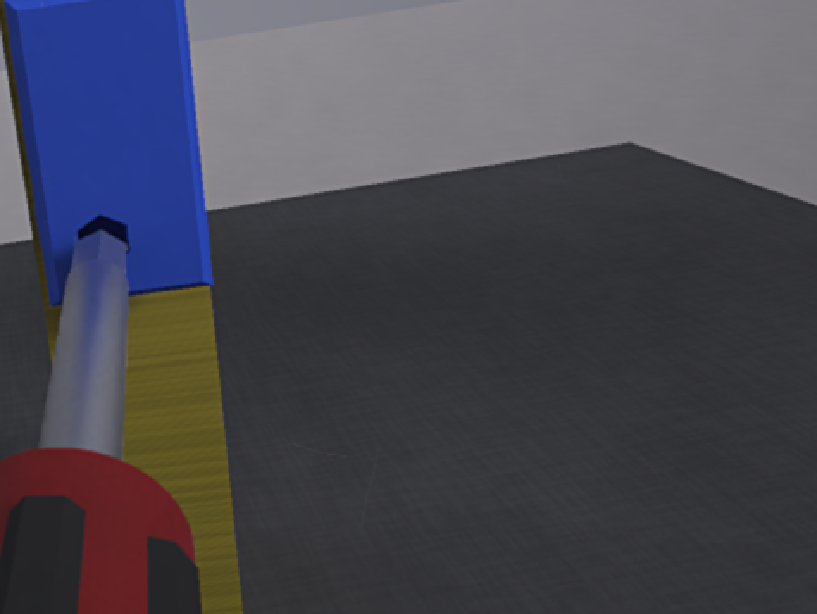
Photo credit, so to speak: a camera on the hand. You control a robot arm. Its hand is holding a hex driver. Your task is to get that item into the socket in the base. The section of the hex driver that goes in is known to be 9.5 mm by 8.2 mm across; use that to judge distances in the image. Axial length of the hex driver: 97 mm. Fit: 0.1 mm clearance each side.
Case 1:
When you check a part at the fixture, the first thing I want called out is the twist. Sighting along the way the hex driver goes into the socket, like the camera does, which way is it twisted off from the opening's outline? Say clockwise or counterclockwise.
clockwise
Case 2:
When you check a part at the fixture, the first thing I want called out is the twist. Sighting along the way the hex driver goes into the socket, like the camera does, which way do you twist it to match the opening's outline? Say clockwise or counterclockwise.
counterclockwise
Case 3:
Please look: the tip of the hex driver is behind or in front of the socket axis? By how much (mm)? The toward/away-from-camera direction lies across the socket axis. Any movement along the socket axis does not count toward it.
0.9 mm behind
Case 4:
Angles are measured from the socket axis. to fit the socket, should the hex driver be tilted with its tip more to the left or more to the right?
left
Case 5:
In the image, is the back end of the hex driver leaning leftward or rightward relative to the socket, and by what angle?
Leftward, 7.8°
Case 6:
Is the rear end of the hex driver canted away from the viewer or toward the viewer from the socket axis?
away
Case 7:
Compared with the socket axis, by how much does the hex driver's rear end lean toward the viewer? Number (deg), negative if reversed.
-4.0
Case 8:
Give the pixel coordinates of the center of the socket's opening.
[103, 241]
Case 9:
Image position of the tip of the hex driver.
[100, 254]
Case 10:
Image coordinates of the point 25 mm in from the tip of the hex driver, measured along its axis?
[91, 345]
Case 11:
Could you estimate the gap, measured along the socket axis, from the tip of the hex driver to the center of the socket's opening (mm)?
2.8
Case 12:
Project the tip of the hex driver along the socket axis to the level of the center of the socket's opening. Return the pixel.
[99, 247]
